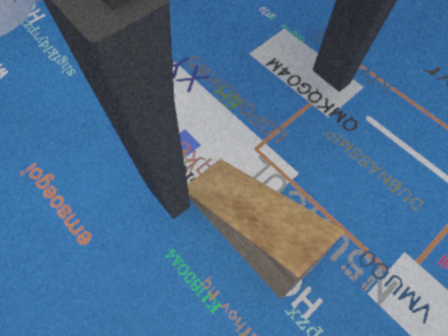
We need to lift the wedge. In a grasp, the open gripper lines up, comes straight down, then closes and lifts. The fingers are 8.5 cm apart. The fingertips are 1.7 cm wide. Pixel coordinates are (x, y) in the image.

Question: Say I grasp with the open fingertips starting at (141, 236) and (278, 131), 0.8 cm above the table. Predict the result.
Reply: It's held firmly, and lifts cleanly.
